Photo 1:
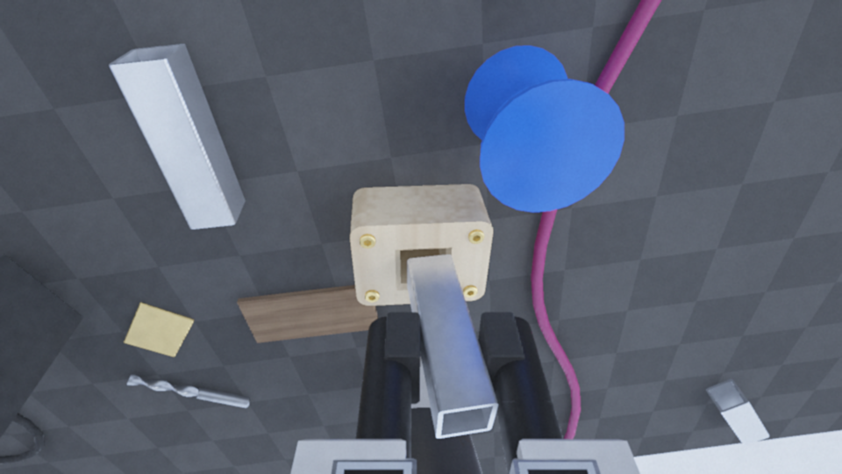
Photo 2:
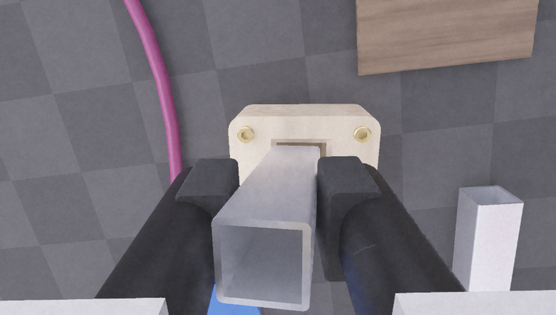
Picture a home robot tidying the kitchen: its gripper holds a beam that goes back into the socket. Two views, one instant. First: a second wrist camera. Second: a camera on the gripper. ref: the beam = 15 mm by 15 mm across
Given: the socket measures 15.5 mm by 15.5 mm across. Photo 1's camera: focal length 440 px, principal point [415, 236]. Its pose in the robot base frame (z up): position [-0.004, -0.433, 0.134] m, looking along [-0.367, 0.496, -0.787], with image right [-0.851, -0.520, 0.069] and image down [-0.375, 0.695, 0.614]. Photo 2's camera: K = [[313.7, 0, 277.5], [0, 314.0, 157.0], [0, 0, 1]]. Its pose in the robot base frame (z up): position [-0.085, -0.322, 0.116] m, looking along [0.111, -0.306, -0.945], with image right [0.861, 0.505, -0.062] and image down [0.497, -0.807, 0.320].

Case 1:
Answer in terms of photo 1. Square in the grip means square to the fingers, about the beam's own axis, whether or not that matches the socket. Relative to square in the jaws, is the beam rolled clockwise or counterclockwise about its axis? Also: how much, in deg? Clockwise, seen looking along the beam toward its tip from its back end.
Clockwise, 1°
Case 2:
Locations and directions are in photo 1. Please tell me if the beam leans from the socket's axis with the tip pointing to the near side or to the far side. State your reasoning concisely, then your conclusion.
Tip at [429, 272]
50 mm back along its center line: [464, 412]
If it were straight, that would be at [447, 406]
The difference has a component of 9.2 px to the far side
At about 2.11 px/mm, that's 9.2 / 2.11 = 4.4 mm
Its back end leans asin(4.4 / 50) = 5° that way, so its tip points to the near side
Answer: Near side
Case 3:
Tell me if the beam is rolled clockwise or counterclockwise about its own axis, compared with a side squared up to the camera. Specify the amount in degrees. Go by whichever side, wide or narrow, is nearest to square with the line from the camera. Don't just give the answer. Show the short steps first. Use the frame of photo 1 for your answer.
Across its tip, its midline runs from [407, 274] to [450, 269]
Square to the camera, that would run from [407, 277] to [450, 266]
So it's rolled about 11° clockwise
Answer: Clockwise, 11°
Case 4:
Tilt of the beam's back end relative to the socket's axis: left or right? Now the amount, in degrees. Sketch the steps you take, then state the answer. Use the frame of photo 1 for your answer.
Tip at [429, 272]
50 mm back along its center line: [464, 412]
If it were straight, that would be at [447, 406]
The difference has a component of 15.9 px right
At about 3.93 px/mm, that's 15.9 / 3.93 = 4.0 mm
Its back end leans asin(4.0 / 50) = 5° that way, so its tip points left
Answer: Right, 5°
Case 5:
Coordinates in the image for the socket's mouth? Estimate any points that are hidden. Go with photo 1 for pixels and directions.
[423, 269]
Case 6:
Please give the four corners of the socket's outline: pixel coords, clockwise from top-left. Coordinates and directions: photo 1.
[400, 253], [446, 251], [444, 284], [400, 287]
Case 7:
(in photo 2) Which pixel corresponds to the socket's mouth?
[301, 167]
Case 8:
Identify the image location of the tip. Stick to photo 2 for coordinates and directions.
[295, 169]
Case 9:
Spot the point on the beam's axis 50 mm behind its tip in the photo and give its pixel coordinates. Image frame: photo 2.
[263, 256]
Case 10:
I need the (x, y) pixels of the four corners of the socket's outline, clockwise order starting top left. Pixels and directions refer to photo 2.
[276, 144], [326, 144], [325, 190], [277, 189]
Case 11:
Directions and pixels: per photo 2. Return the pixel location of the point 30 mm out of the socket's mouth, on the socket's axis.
[302, 214]
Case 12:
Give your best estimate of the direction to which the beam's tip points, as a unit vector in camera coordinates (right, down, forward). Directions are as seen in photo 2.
[0.15, -0.24, 0.96]
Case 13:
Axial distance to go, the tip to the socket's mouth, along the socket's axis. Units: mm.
1.3 mm
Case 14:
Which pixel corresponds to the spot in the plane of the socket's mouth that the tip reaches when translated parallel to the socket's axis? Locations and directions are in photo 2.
[295, 167]
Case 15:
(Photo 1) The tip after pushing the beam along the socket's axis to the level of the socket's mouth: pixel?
[428, 269]
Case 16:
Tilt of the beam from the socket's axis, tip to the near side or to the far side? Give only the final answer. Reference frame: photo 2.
Far side
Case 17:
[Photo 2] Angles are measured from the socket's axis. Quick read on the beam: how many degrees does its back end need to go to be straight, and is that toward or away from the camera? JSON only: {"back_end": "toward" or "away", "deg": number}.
{"back_end": "away", "deg": 4}
